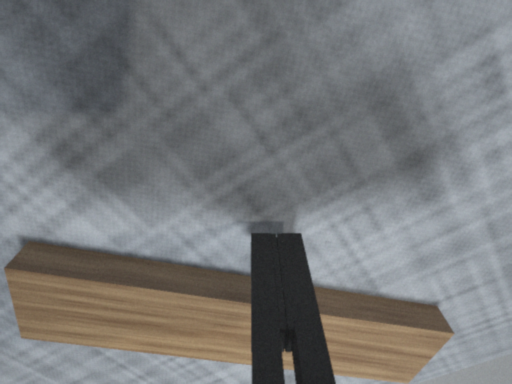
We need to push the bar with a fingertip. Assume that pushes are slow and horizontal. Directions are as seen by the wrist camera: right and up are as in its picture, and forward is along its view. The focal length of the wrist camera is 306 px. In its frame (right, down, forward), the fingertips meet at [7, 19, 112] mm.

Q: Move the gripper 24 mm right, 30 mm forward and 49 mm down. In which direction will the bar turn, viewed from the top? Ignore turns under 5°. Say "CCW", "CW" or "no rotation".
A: CW
